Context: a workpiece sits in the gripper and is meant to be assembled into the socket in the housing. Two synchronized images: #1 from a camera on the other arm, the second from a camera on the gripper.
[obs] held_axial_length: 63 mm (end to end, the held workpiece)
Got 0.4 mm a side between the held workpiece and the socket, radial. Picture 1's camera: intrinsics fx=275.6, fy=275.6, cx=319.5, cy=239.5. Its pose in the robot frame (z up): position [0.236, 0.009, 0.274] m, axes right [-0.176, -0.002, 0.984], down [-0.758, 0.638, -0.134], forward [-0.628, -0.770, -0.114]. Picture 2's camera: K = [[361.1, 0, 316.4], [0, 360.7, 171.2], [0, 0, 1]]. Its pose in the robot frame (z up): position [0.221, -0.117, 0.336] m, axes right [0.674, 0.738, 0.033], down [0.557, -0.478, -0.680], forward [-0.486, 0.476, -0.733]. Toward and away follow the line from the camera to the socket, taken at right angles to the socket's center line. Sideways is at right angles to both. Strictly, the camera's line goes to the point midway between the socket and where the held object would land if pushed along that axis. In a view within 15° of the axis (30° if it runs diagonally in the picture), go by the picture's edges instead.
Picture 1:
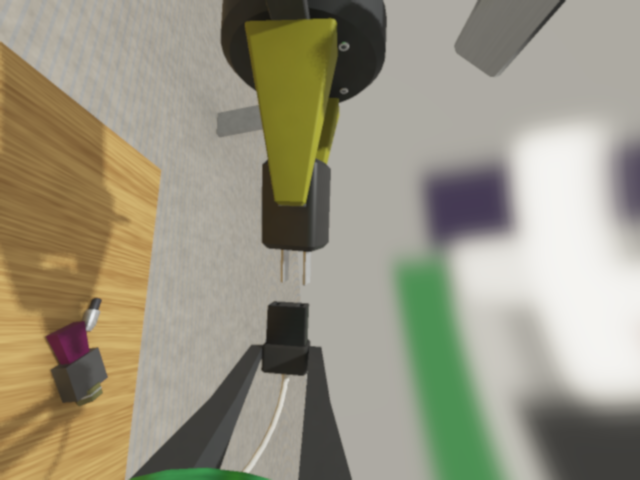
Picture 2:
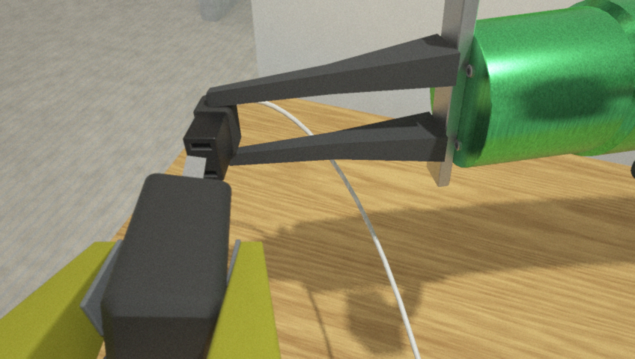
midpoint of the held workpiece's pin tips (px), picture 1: (295, 282)
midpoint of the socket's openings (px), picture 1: (289, 304)
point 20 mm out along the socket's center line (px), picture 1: (290, 265)
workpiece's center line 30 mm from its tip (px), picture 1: (296, 225)
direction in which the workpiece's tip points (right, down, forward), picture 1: [-0.03, 0.99, 0.11]
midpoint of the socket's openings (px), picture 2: (204, 160)
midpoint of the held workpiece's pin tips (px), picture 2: (195, 172)
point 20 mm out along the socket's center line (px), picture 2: (189, 195)
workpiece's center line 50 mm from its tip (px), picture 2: (171, 297)
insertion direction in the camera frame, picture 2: [0.00, -0.61, 0.80]
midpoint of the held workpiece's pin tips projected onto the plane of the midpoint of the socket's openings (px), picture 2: (203, 154)
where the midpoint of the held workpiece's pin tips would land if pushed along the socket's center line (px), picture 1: (294, 304)
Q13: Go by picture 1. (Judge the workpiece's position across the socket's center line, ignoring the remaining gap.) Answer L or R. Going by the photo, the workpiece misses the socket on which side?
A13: R
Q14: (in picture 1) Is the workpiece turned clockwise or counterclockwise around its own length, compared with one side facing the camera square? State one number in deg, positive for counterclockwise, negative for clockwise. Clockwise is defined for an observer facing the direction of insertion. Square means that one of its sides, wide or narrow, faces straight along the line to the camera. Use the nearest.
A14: -26
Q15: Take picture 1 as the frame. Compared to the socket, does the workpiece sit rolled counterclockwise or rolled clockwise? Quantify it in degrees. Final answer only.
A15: clockwise, 16 degrees
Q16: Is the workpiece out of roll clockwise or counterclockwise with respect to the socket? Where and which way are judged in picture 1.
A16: clockwise
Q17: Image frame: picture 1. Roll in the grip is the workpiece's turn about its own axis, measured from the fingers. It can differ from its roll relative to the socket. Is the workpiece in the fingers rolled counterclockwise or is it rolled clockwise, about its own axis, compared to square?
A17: clockwise
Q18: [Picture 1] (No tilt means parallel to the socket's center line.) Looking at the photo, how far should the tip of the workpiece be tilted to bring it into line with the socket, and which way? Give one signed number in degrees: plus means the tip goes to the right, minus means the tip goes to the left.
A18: -2°
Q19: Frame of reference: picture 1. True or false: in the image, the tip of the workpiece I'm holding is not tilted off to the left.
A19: True
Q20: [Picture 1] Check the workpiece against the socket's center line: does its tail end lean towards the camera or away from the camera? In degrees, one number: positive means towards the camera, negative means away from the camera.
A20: 8
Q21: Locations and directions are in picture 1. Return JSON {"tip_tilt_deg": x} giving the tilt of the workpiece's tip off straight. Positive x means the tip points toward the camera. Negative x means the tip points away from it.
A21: {"tip_tilt_deg": -8}
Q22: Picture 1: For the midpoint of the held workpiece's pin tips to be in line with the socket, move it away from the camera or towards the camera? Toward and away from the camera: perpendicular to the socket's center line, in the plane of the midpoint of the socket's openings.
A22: away
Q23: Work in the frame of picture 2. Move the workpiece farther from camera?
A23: Yes
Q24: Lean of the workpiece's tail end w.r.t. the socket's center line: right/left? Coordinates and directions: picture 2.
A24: right
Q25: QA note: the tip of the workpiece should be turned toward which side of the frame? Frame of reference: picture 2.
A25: Right
